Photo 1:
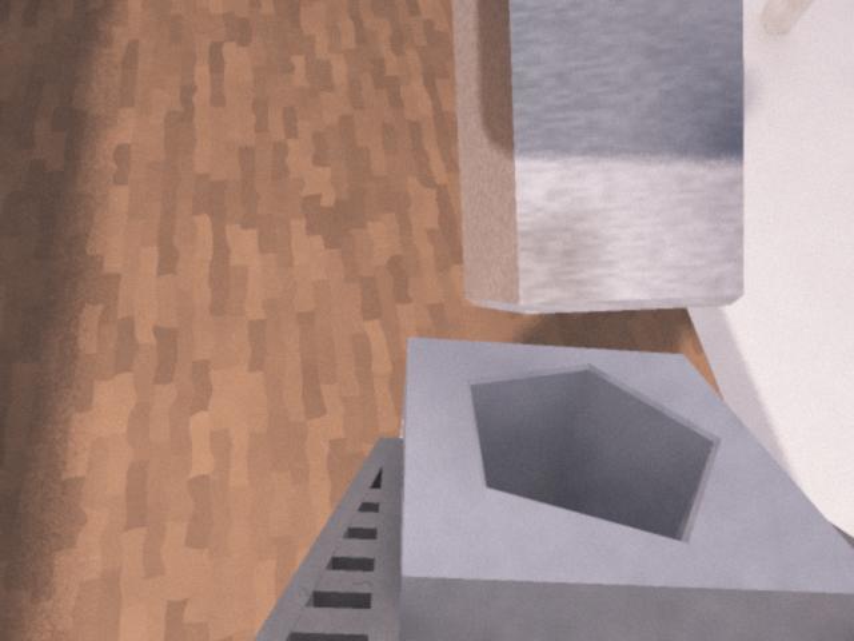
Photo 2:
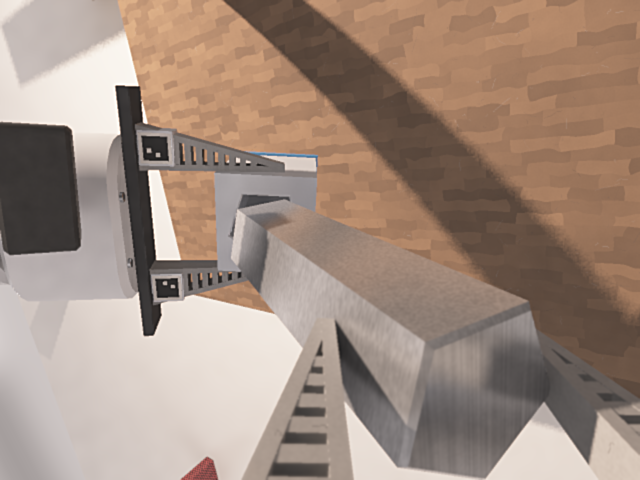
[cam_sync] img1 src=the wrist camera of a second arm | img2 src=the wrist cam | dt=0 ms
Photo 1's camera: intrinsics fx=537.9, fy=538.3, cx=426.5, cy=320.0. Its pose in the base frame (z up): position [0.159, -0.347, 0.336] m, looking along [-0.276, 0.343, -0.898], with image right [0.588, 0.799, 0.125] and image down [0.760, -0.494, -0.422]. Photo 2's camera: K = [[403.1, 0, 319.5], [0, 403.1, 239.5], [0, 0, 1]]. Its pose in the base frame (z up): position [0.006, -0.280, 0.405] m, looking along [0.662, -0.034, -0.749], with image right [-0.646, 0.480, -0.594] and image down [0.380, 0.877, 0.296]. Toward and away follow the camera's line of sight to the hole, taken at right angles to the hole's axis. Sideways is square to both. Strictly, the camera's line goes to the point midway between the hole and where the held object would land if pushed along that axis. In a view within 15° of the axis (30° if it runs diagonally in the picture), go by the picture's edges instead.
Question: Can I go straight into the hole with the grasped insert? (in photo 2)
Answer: No. Tilt the grasped insert's back end 19° to the left and 13° further from the camera, pivoting on its tip. Twist it 10° clockwise, as seen from its back end. Move the grasped insert 2 mm to the left and 2 mm further from the camera. Then push it straight in.
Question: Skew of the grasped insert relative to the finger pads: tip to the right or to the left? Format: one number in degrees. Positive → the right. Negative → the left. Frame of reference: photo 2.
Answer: -22
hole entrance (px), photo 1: (585, 431)
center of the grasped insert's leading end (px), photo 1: (599, 302)
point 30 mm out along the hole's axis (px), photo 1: (636, 241)
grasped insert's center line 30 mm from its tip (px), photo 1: (594, 78)
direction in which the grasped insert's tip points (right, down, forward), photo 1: [0.05, 1.00, 0.08]
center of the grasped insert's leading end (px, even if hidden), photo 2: (266, 236)
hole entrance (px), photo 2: (265, 226)
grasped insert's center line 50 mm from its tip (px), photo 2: (305, 265)
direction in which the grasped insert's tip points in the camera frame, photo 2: [-0.41, -0.23, 0.88]
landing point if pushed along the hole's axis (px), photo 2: (270, 223)
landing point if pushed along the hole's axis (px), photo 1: (570, 420)
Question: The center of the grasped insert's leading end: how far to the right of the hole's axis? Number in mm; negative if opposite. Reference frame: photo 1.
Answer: -3
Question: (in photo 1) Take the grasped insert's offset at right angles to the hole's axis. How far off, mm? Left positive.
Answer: 3 mm
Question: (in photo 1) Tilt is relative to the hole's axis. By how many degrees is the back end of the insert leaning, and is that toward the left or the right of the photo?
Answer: 15°, toward the left.
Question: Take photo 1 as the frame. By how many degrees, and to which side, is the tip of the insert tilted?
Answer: 15° to the right
